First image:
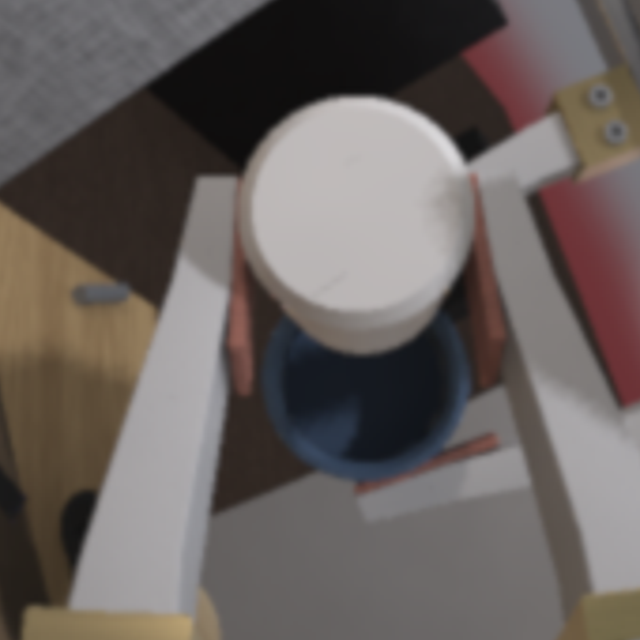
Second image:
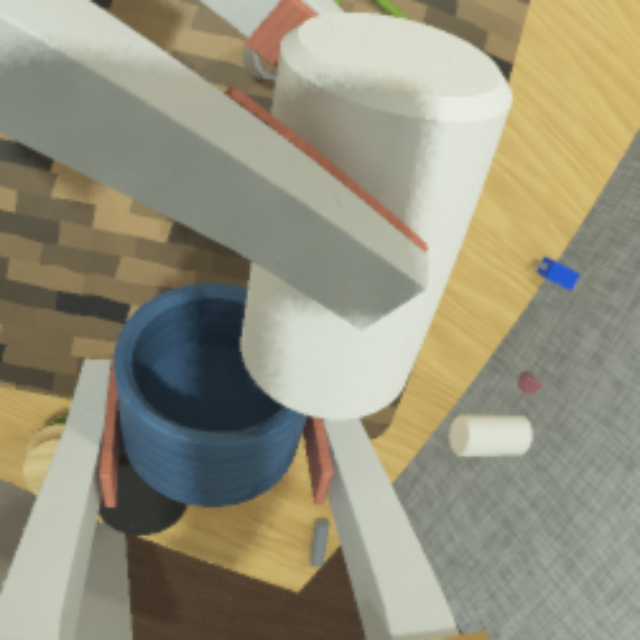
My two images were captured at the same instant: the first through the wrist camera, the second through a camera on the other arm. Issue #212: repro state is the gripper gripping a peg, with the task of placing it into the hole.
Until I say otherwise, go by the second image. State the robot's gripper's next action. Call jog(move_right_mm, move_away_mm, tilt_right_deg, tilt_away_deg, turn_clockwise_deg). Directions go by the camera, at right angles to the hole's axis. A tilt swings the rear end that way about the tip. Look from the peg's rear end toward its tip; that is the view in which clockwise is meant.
jog(-19.2, 1.5, 0, -3, 0)

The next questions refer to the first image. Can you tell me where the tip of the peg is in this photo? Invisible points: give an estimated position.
[362, 271]

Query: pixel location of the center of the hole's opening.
[366, 379]

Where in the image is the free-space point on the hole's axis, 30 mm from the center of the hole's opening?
[374, 373]

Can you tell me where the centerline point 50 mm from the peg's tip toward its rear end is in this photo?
[357, 217]

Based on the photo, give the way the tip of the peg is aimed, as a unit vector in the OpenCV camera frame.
[0.01, 0.31, 0.95]

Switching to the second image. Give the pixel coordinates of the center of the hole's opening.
[216, 355]

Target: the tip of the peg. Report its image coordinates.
[324, 357]

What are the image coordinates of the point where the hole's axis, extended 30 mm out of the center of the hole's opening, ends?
[226, 232]

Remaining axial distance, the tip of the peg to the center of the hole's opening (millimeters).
6.7 mm

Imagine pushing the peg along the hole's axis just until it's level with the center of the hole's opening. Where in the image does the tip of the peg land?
[318, 379]

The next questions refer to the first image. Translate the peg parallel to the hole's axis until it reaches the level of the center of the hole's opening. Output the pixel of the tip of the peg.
[361, 276]

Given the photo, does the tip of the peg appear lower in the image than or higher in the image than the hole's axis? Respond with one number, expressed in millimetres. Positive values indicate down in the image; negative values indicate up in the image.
-19.2
